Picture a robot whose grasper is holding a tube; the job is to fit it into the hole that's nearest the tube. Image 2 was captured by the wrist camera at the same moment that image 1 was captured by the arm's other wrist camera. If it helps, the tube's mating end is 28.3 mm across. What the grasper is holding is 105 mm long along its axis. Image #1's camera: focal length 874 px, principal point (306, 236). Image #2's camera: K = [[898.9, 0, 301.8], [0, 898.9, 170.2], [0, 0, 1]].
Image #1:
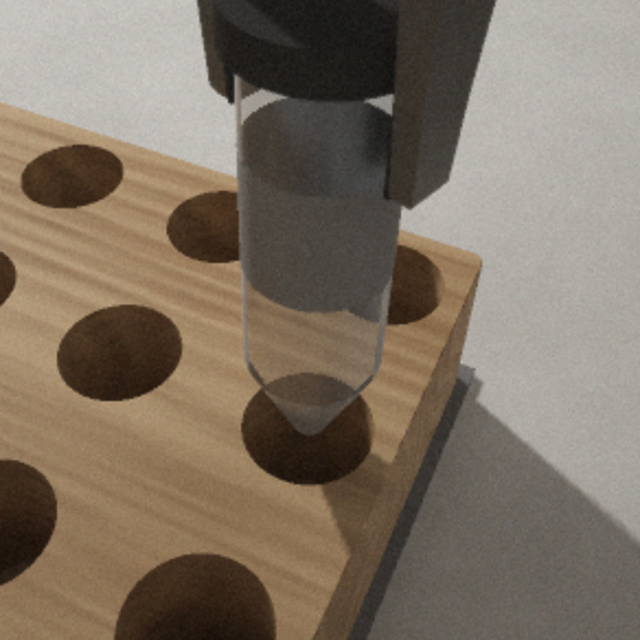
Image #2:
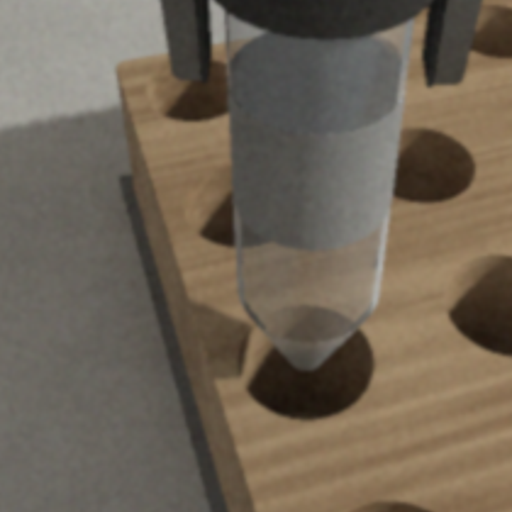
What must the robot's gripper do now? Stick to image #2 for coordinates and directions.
It's lined up and straight, so slide it straight in.
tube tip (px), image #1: (309, 422)
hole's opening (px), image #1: (308, 426)
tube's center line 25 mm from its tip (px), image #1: (312, 350)
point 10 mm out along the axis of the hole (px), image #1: (309, 399)
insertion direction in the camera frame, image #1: [-0.02, 0.73, 0.68]
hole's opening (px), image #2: (306, 359)
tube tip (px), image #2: (305, 356)
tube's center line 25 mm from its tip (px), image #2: (308, 284)
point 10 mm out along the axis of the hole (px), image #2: (307, 332)
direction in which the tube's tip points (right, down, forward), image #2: [-0.02, 0.72, 0.70]
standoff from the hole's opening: 1.4 mm
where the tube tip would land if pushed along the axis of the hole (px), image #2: (305, 360)
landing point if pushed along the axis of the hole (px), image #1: (309, 425)
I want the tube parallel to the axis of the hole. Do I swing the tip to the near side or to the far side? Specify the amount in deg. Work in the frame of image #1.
0°
